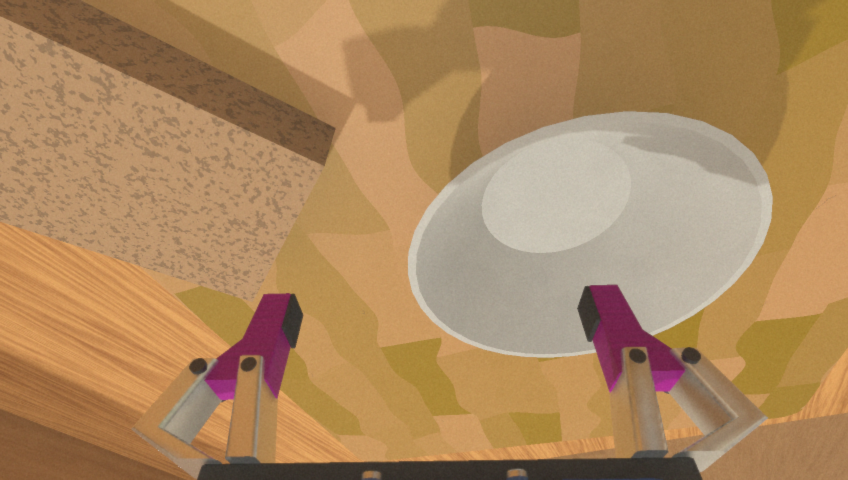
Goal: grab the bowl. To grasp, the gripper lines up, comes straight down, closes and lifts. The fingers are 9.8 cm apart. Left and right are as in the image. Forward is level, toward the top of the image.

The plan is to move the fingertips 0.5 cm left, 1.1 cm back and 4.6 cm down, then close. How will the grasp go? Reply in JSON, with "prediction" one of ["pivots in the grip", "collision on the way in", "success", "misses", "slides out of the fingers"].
{"prediction": "pivots in the grip"}
